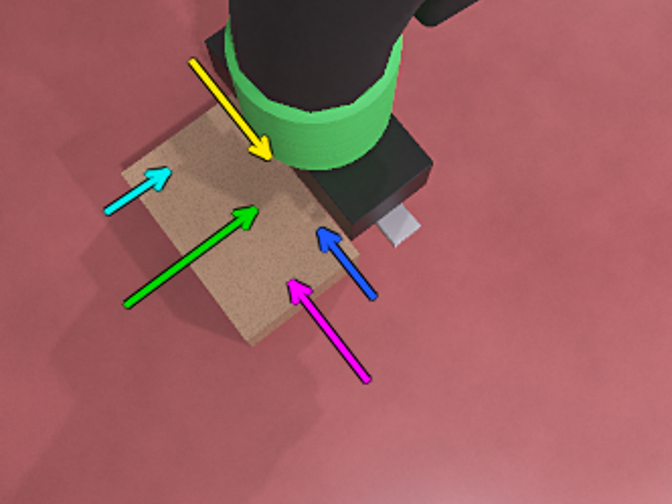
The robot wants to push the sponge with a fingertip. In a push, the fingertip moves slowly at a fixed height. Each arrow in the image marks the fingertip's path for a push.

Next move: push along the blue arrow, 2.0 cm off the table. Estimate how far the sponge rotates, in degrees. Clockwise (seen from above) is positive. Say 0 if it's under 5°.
-13
